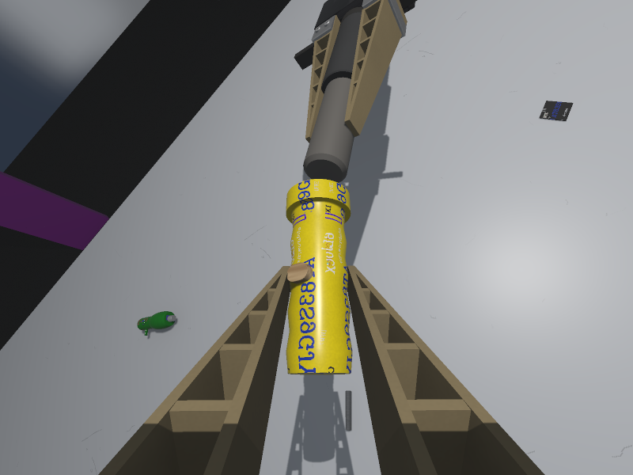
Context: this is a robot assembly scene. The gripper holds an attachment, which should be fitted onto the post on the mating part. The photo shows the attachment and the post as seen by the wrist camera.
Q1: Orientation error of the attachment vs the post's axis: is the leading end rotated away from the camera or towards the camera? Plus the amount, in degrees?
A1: towards, 1°

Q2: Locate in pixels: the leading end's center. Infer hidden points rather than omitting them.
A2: (318, 197)

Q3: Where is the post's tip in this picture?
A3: (324, 172)

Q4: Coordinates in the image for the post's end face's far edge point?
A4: (321, 184)

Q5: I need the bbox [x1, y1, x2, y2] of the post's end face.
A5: [306, 159, 342, 184]

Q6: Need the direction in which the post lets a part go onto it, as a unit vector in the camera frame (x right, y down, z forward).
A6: [0.20, -0.86, 0.47]

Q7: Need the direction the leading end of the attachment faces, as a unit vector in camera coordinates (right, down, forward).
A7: [0.00, -0.90, 0.44]

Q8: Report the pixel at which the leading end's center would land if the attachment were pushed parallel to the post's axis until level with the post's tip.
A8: (324, 173)

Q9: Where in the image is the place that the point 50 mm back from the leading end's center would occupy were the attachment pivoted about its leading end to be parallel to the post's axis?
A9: (293, 297)
